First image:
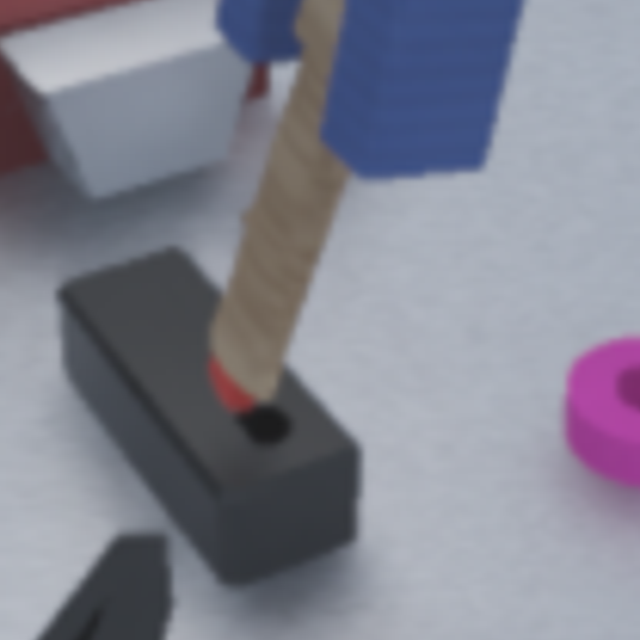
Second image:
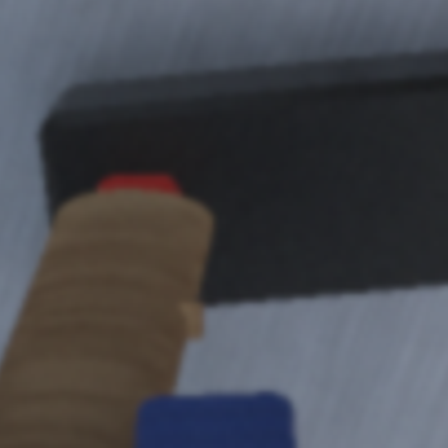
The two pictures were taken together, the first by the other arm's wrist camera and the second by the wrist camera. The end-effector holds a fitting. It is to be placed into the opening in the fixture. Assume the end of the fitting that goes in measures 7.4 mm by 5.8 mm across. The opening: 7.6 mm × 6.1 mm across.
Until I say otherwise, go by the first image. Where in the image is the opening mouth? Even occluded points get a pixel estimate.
(261, 425)

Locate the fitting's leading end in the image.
(231, 394)

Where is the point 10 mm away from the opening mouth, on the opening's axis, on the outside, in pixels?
(259, 359)

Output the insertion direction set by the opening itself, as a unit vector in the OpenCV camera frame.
[-0.07, 0.84, 0.54]

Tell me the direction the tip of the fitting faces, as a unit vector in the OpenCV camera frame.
[-0.33, 0.82, 0.47]

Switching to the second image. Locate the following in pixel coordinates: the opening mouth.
(154, 216)

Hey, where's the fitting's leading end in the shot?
(143, 191)

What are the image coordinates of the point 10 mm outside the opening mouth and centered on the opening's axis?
(148, 245)

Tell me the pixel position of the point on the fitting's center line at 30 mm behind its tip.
(82, 389)

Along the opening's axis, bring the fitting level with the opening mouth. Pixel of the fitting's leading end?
(147, 174)

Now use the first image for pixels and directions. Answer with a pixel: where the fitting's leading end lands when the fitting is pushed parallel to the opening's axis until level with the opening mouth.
(232, 437)

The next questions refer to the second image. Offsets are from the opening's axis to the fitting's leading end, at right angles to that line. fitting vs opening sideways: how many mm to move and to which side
0.6 mm, right

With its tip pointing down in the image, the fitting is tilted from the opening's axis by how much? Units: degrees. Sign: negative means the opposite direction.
-15

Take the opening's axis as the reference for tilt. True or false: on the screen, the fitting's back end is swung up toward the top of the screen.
False

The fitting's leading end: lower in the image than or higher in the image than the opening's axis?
higher

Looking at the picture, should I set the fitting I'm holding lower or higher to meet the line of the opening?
lower

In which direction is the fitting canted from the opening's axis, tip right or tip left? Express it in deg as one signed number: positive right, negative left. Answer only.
5

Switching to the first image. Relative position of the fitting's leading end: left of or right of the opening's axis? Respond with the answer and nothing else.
left
